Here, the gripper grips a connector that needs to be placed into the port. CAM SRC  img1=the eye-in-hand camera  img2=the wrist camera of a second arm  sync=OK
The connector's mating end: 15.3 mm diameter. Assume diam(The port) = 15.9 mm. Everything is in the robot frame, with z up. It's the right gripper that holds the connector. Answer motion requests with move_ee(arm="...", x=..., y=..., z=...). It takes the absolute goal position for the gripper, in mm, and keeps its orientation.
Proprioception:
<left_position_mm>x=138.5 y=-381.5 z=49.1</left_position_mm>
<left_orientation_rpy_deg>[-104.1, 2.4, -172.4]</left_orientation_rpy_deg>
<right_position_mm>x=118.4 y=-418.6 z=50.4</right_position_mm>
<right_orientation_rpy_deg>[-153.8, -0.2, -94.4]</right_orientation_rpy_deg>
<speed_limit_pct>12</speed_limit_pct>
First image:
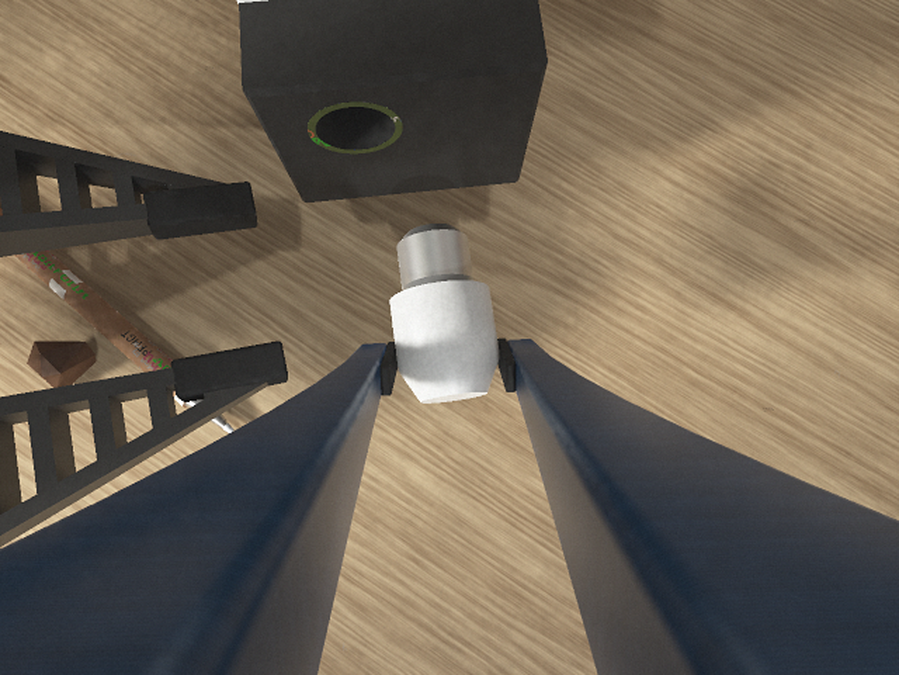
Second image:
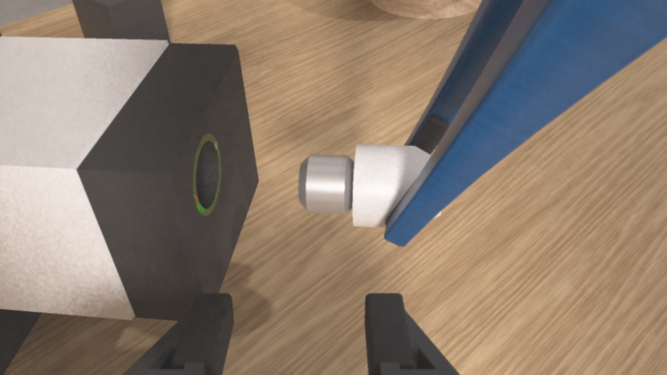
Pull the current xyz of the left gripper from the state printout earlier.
x=138.5 y=-381.5 z=49.1
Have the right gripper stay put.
move_ee(arm="right", x=118.4, y=-418.6, z=50.4)
